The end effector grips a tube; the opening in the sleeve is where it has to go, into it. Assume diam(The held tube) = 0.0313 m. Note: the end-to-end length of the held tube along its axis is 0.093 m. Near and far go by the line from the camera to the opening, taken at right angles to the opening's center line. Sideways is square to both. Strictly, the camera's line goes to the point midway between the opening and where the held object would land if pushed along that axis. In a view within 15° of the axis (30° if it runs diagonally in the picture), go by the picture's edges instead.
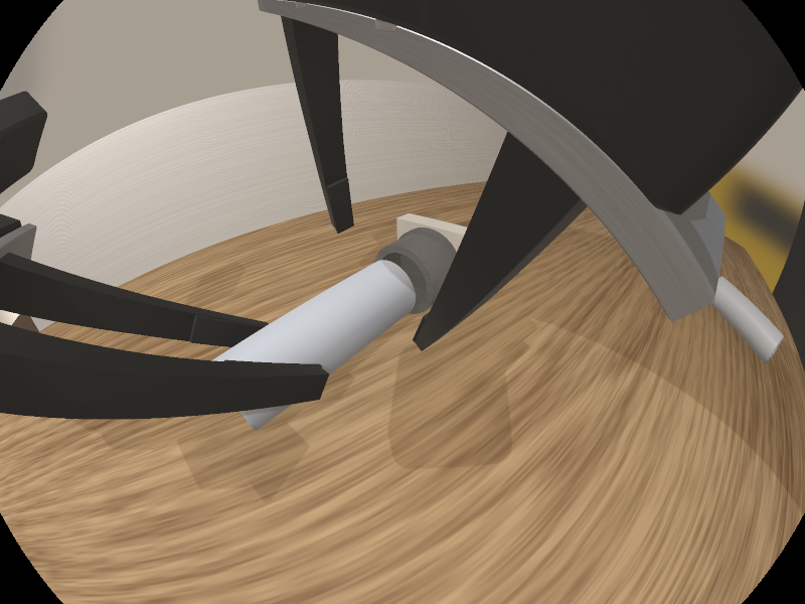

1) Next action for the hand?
It's lined up and straight, so slide it straight in.
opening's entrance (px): (401, 280)
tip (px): (391, 287)
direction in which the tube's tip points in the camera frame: [0.63, -0.46, 0.63]
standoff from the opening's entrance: 0.9 cm
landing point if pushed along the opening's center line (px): (401, 281)
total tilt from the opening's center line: 0°
